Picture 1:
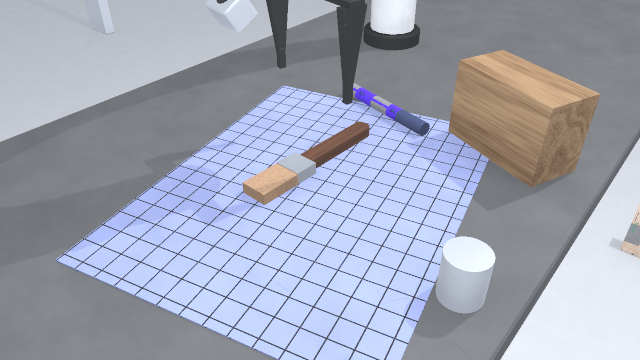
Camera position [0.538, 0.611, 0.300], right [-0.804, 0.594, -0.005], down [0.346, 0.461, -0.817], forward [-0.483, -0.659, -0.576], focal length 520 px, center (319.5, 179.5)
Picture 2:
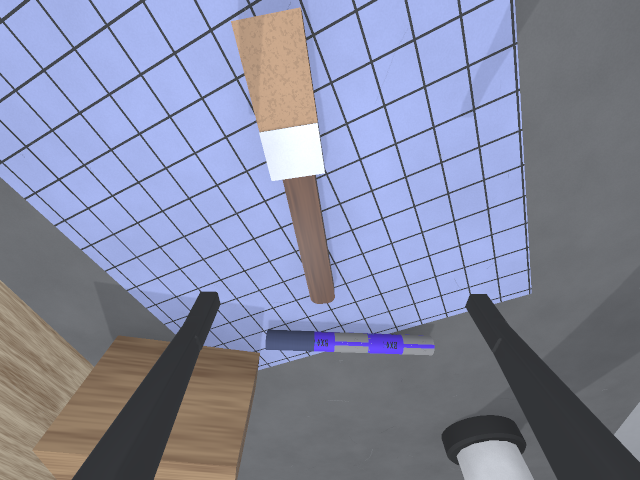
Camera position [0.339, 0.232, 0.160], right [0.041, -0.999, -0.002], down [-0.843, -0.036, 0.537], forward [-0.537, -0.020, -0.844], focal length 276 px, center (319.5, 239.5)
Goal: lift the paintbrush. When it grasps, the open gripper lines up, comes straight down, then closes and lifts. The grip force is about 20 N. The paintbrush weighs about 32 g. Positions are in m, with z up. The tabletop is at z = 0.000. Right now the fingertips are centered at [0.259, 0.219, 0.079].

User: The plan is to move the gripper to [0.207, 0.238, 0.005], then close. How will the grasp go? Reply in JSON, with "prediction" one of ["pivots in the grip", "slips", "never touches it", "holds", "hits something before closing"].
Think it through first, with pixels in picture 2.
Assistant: Open fingertips: [235, 277] and [372, 278]
Their height above the table: 0.005 m
Way in: clear.
The fingers overlap it by 0.007 m from their tips.
Width at the pads: 0.018 m
Once gripped, the pads press on it head-on.
Weight: about 32 g
Center of mass: [300, 180], 0.075 m horizontally from the middle of where it's gripped
The pads can hold that.
Answer: {"prediction": "holds"}

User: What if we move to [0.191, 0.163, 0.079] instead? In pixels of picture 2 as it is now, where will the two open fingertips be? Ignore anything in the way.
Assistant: [343, 393] and [528, 394]

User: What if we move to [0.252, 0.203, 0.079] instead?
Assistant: [259, 310] and [498, 312]

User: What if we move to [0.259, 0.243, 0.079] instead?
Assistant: [159, 296] and [407, 298]

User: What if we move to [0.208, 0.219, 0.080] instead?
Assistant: [234, 374] and [434, 376]

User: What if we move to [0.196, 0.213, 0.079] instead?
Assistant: [248, 385] and [438, 386]

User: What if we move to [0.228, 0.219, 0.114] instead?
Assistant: [201, 432] and [483, 434]

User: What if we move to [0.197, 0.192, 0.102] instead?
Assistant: [285, 435] and [504, 437]

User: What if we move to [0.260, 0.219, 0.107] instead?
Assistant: [190, 360] and [508, 363]
